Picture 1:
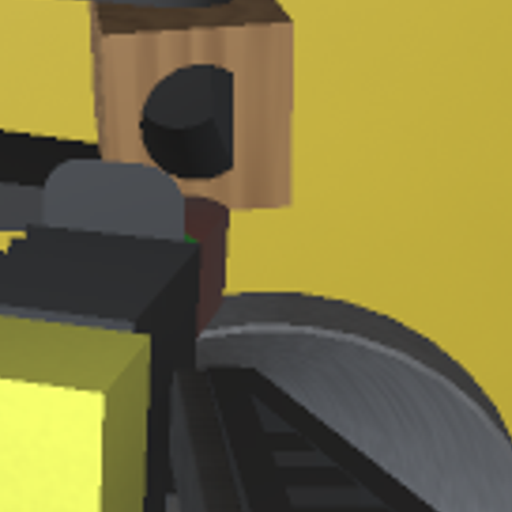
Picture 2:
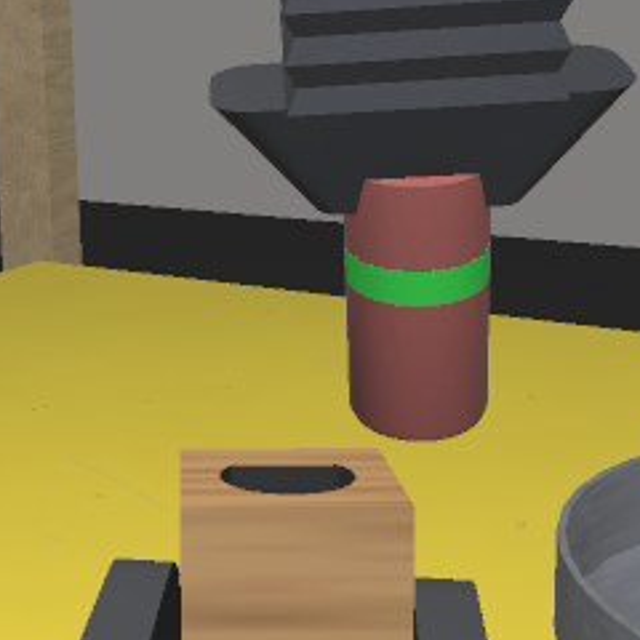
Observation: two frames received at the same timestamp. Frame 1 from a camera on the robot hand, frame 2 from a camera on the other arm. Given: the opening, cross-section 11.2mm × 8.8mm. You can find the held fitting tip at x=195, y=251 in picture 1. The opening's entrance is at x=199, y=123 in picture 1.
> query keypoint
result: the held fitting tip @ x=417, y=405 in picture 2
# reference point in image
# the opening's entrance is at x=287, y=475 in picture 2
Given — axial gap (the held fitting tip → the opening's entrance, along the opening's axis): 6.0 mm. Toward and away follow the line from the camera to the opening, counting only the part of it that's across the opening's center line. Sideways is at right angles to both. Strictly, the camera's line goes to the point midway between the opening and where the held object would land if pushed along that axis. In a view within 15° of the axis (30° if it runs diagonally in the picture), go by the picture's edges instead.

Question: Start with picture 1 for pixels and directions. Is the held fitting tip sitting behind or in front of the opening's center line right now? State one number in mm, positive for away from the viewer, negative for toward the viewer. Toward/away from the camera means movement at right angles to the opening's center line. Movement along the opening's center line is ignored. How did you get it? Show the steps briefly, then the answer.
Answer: Picture 1: leading end at x=195, y=251, opening at x=199, y=123
Picture 2: leading end at x=417, y=405, opening at x=287, y=475
Let g be the gap along the axis, d the offset away from picture 1's camera, and s the offset to the right in picture 1
s ≈ -4.0 mm
In picture 1 it looks 10.8 mm out along the axis: 0.29 g + 0.96 d + 0.05 s = 10.8
In picture 2 it looks 5.7 mm out along the axis: 0.97 g + 0.1 d + 0.24 s = 5.7
Solving: g = 5.9 mm, d = 9.7 mm
Answer: +9.7

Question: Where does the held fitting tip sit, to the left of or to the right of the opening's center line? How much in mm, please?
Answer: 4.0 mm left

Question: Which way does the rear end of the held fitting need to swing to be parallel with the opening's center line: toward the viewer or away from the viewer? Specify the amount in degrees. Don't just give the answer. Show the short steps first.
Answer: Leading end at x=195, y=251
30 mm back along its center line: x=99, y=361
If it were straight, that would be at x=236, y=390
The difference has a component of 59.7 px toward the viewer
At about 11.98 px/mm, that's 59.7 / 11.98 = 5.0 mm
Its rear end leans asin(5.0 / 30) = 10° that way, so its leading end points away from the viewer
Answer: 10 deg away

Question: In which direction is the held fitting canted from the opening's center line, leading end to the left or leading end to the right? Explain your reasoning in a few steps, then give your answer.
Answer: Leading end at x=195, y=251
30 mm back along its center line: x=99, y=361
If it were straight, that would be at x=236, y=390
The difference has a component of 120.3 px to the left
At about 13.24 px/mm, that's 120.3 / 13.24 = 9.1 mm
Its rear end leans asin(9.1 / 30) = 18° that way, so its leading end points to the right
Answer: right

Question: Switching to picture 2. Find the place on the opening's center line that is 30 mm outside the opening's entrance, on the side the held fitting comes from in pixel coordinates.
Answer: x=286, y=108

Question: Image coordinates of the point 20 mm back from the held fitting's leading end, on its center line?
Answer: x=416, y=176

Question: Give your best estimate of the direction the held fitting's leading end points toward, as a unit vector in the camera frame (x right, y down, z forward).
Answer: [0.08, 0.91, 0.40]

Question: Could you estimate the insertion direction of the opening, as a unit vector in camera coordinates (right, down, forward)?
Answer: [0.01, 1.00, 0.07]

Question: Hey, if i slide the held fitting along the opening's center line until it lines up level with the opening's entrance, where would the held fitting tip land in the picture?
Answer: x=417, y=477

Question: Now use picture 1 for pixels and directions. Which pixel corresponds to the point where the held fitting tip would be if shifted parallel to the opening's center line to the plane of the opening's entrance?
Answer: x=189, y=229
